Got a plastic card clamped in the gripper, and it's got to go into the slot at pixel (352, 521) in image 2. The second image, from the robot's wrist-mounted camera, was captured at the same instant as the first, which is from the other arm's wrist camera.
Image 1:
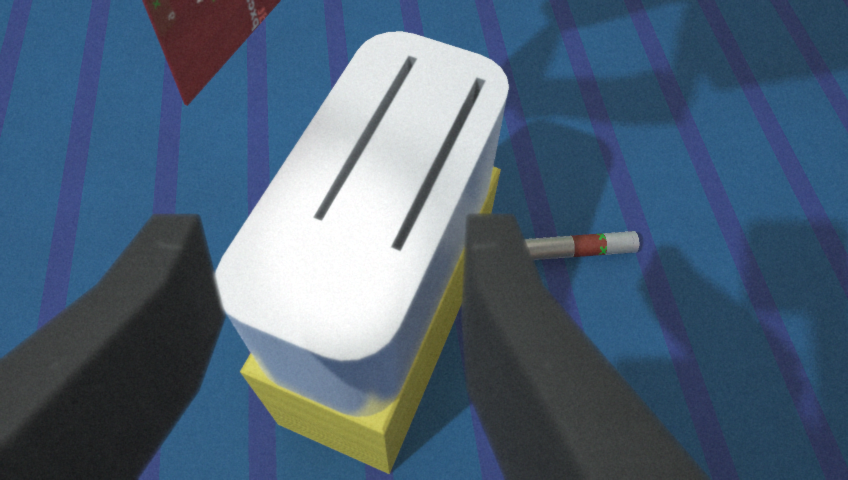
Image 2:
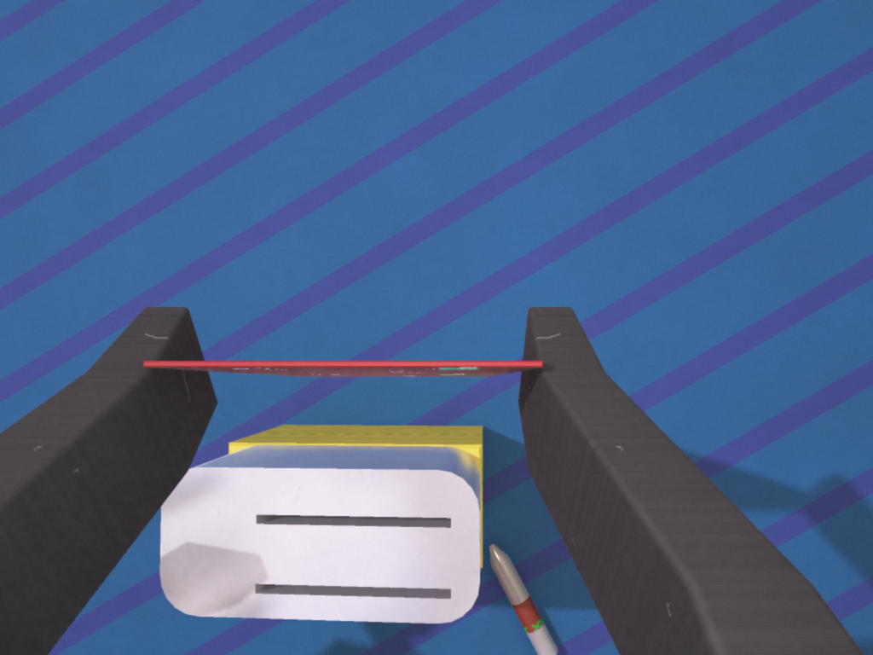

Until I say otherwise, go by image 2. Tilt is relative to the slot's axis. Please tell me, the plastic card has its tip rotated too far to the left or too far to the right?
Too far to the left.
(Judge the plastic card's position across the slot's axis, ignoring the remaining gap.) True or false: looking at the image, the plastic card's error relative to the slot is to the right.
True
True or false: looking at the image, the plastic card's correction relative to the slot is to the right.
False
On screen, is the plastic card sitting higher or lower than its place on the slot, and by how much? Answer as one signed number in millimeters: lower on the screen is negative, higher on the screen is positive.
+41 mm
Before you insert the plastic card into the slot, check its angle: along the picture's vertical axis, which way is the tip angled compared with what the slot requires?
Down
